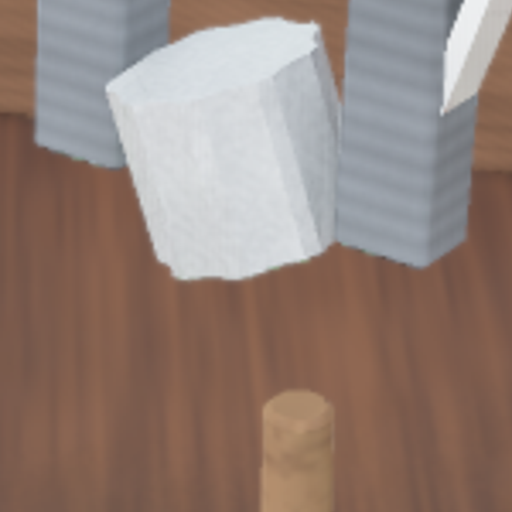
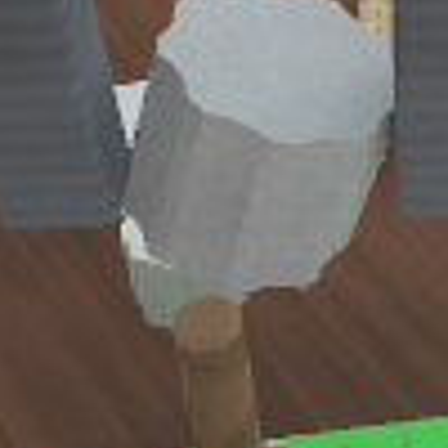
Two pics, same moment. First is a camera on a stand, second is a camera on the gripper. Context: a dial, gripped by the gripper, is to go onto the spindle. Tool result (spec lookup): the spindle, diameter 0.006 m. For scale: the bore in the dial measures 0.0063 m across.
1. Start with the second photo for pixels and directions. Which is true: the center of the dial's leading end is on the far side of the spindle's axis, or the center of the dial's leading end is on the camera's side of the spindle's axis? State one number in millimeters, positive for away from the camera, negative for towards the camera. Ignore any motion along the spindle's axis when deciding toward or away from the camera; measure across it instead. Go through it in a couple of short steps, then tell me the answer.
The second photo: lower end at (237, 208), spindle at (206, 317)
The first photo: lower end at (265, 236), spindle at (299, 404)
Let g be the gap along the axis, d the offset away from the second photo's camera, and s the offset to the right in the second photo
s ≈ 3.9 mm
In the second photo it looks 7.7 mm out along the axis: 0.64 g + 0.76 d - 0.02 s = 7.7
In the first photo it looks 13.7 mm out along the axis: 0.85 g - 0.5 d + 0.17 s = 13.7
Solving: g = 14.3 mm, d = -1.8 mm
=> -1.8
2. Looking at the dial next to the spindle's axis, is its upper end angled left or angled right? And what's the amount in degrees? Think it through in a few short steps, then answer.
Lower end at (237, 208)
10 mm back along its center line: (268, 114)
If it were straight, that would be at (223, 112)
The difference has a component of 43.8 px right
At about 14.03 px/mm, that's 43.8 / 14.03 = 3.1 mm
Its upper end leans asin(3.1 / 10) = 18° that way, so its lower end points left
=> 18 degrees right
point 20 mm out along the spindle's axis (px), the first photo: (303, 193)
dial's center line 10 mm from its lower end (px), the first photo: (232, 123)
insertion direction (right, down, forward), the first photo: [-0.06, 0.84, 0.54]
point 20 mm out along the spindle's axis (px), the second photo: (174, 146)
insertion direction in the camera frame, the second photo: [-0.03, 0.77, 0.64]
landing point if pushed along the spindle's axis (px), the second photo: (255, 325)
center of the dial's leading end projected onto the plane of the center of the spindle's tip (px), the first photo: (262, 384)
